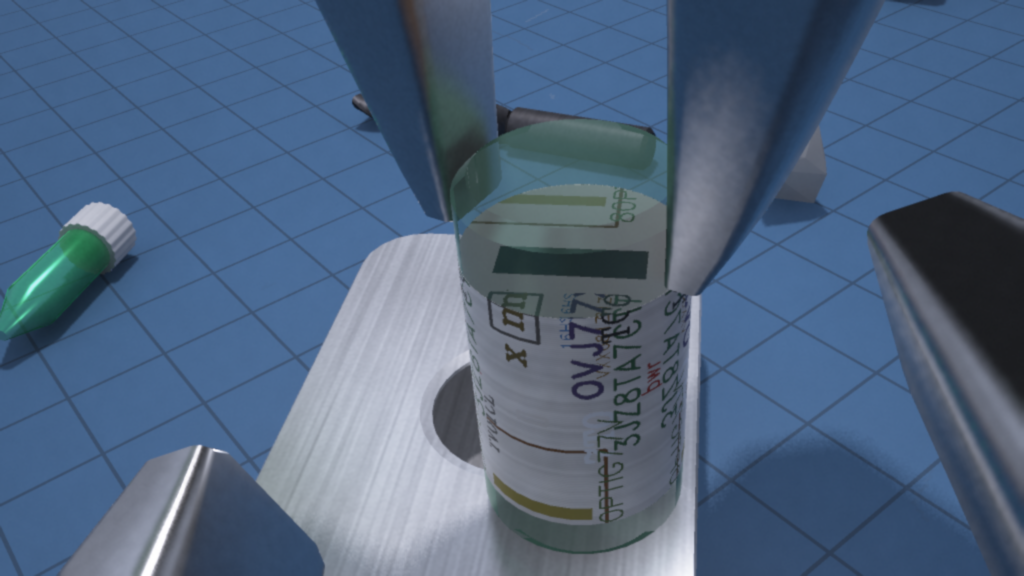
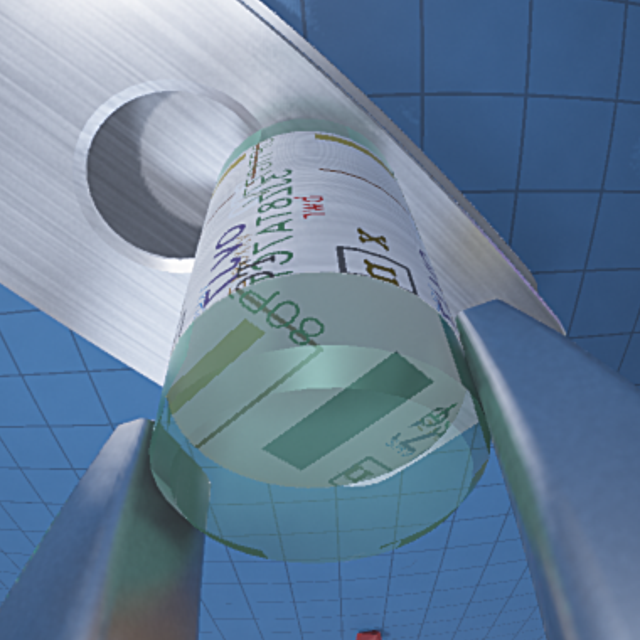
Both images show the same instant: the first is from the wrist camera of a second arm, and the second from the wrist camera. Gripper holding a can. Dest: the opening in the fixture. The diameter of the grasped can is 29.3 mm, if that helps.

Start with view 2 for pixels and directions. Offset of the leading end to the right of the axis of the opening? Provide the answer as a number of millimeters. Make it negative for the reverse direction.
+21.7
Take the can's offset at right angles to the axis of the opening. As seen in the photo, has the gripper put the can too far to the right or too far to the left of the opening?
It has put it too far to the right.
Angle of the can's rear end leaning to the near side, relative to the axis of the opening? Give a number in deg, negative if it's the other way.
0
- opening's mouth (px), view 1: [522, 402]
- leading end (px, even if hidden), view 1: [583, 483]
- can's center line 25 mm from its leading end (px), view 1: [578, 358]
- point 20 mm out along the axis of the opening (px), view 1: [514, 308]
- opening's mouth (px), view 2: [173, 183]
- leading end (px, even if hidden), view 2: [306, 201]
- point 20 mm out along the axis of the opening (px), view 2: [145, 243]
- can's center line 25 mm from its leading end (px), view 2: [311, 290]
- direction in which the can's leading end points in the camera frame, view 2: [-0.01, -0.64, 0.77]
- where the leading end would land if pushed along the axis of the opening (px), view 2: [306, 198]
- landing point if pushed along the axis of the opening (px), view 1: [583, 489]
